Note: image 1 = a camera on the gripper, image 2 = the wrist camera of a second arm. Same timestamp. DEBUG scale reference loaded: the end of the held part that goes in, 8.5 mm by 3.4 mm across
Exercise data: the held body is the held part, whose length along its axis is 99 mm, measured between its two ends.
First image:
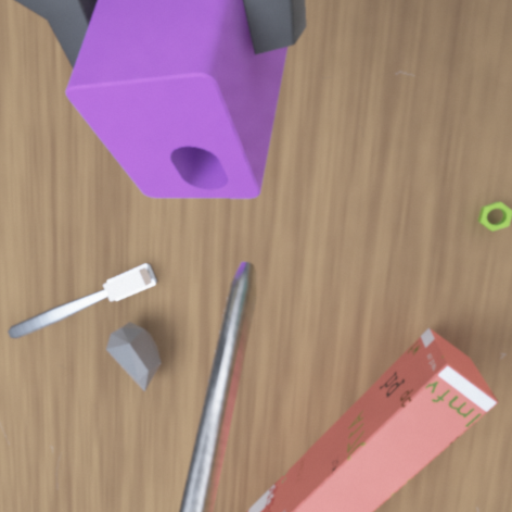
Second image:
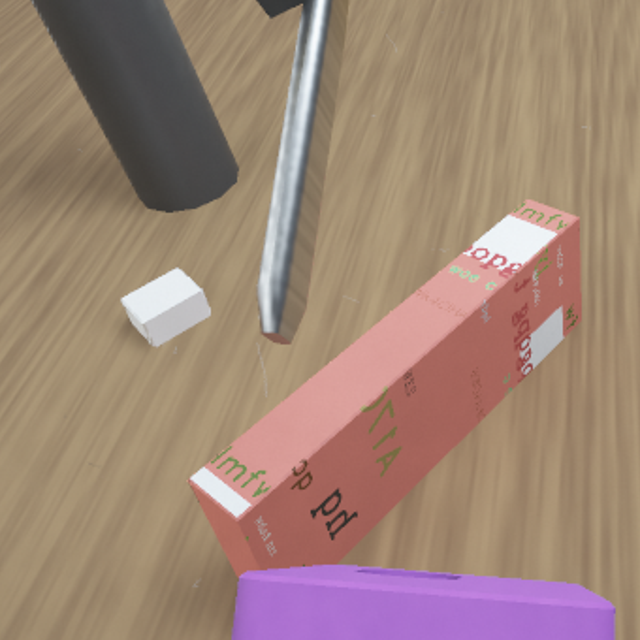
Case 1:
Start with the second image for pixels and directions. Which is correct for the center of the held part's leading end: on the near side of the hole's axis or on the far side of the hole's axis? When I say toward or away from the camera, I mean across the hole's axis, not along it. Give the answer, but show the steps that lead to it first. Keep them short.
The second image: leading end at x=276, y=338, hole at x=410, y=574
The first image: leading end at x=248, y=268, hole at x=199, y=169
Let g be the gap along the axis, d the offset away from the second image's camera, and s the offset to the right in the second image
s ≈ -15.4 mm
In the second image it looks 21.7 mm out along the axis: 1.0 g + 0.04 d = 21.7
In the first image it looks 11.4 mm across the axis (right is positive): 0.61 d - 0.8 s = 11.4
Solving: g = 21.8 mm, d = -1.5 mm
Answer: Near side

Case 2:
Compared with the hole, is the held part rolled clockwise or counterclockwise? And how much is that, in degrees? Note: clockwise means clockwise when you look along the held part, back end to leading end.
Clockwise, 4°

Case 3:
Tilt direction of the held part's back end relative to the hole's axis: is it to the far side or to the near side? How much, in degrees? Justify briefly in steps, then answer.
Leading end at x=276, y=338
30 mm back along its center line: x=316, y=76
If it were straight, that would be at x=307, y=75
The difference has a component of 0.1 px to the far side
At about 4.67 px/mm, that's 0.1 / 4.67 = 0.0 mm
Its back end leans asin(0.0 / 30) = 0° that way
Answer: 0°

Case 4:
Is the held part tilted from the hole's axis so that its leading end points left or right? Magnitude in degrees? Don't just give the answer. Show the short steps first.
Leading end at x=276, y=338
30 mm back along its center line: x=316, y=76
If it were straight, that would be at x=307, y=75
The difference has a component of 8.4 px right
At about 9.1 px/mm, that's 8.4 / 9.1 = 0.9 mm
Its back end leans asin(0.9 / 30) = 2° that way, so its leading end points left
Answer: Left, 2°
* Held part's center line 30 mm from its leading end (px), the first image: x=207, y=460
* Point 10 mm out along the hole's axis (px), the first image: x=188, y=214
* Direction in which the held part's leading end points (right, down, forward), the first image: [0.25, -0.93, 0.29]
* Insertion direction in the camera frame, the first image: [0.22, -0.93, 0.31]
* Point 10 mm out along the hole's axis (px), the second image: x=417, y=469
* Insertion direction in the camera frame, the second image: [-0.07, 0.96, -0.27]
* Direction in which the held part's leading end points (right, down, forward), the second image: [-0.10, 0.96, -0.27]
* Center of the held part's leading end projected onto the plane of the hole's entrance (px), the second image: x=249, y=562
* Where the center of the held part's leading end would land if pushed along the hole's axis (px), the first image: x=270, y=153
